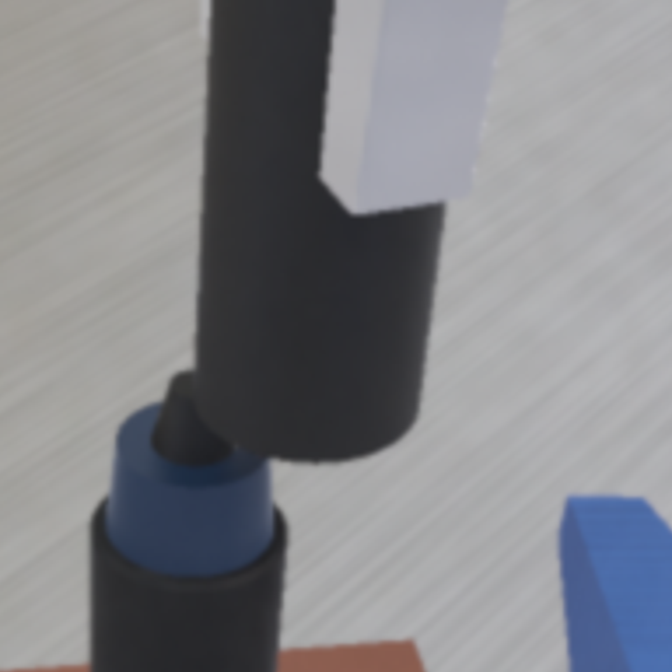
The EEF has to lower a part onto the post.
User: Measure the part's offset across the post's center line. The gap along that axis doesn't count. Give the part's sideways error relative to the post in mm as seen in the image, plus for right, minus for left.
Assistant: +9.6 mm

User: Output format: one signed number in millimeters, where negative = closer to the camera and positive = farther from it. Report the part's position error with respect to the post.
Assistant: -1.8

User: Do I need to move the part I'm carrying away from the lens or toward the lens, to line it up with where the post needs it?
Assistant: I need to move it away from the lens.
